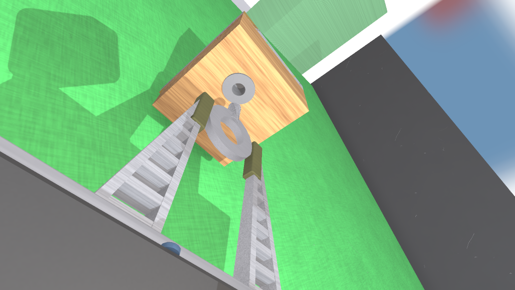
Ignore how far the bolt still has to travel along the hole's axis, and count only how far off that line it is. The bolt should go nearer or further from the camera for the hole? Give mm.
Nearer, 2 mm.
